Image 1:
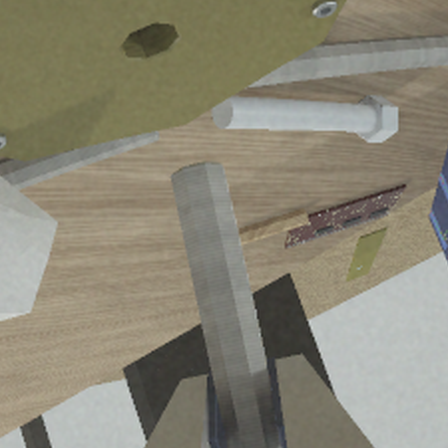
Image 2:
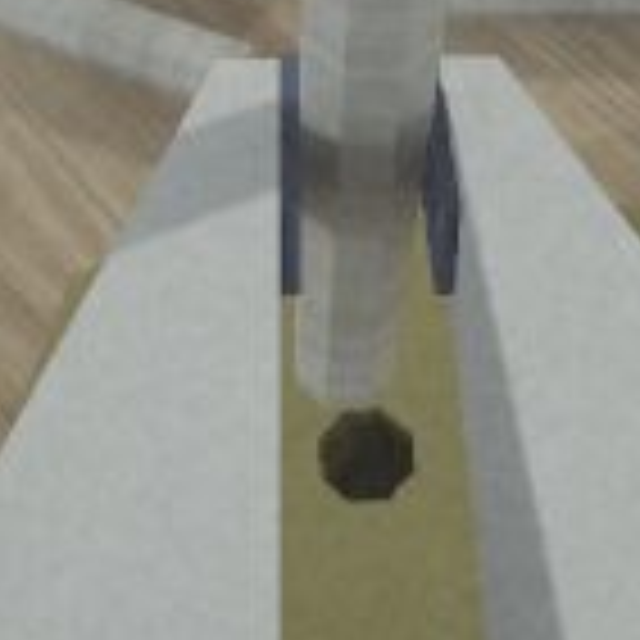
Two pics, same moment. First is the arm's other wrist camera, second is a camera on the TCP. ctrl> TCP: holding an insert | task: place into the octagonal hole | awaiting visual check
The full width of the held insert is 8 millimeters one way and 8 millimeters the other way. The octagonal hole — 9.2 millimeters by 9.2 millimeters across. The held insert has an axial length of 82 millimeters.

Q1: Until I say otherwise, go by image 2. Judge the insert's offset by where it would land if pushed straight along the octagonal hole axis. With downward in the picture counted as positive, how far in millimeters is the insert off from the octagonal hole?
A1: -2.8 mm
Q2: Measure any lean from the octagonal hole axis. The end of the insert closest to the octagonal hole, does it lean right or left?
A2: It leans left.
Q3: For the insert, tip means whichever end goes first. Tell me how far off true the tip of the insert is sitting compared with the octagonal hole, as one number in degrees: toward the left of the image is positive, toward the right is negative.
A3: 8°
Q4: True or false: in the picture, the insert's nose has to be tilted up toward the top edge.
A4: True
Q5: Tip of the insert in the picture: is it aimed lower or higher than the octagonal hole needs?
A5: lower
